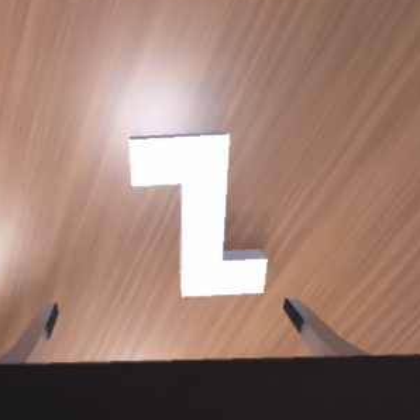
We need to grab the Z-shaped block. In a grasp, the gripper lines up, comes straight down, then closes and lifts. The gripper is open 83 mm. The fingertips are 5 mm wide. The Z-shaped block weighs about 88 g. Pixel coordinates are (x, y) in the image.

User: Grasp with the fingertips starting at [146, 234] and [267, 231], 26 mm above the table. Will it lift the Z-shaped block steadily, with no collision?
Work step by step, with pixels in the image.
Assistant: Way in: clear.
Between the pads: nothing. They close 9 mm short of it.
Answer: No
